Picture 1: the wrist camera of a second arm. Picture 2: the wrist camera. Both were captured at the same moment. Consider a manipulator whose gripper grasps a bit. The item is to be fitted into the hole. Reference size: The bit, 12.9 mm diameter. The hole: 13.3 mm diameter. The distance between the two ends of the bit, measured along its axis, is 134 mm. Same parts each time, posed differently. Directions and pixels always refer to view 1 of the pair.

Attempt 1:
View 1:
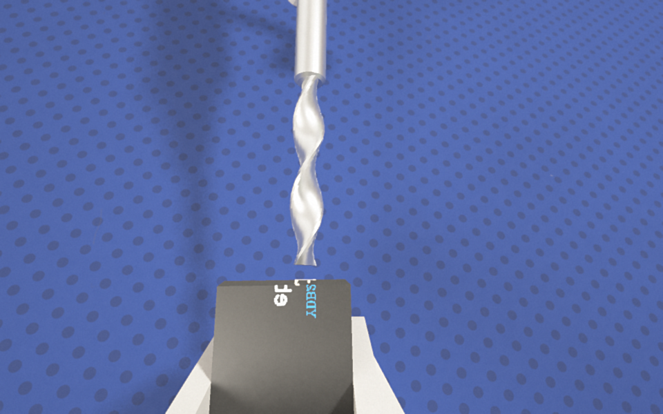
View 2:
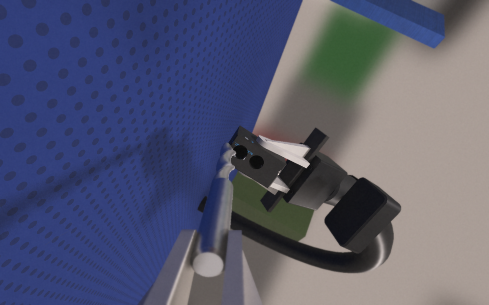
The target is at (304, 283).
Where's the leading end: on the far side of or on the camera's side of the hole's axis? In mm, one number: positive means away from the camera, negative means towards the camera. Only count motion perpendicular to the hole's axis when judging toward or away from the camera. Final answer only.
10.6
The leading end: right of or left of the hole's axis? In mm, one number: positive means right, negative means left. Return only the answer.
0.1
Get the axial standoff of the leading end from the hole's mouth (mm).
6.9 mm

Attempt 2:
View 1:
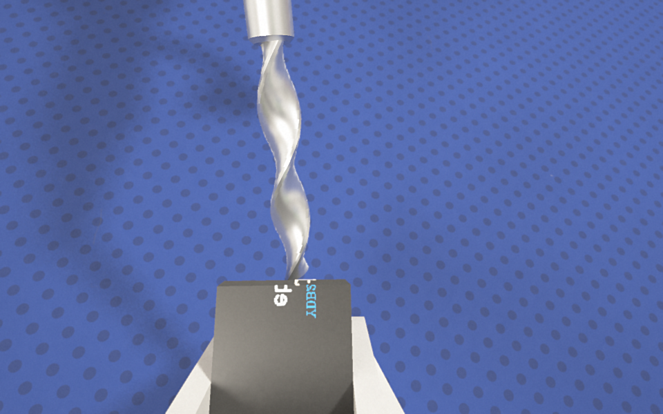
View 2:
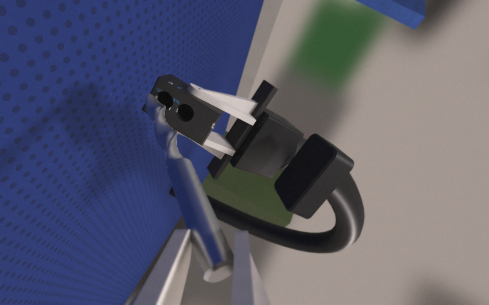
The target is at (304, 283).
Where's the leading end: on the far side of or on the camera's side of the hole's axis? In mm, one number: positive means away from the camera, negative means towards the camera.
6.3
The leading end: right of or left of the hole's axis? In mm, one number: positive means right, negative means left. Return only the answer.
-2.8
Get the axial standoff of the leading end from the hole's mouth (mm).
3.7 mm
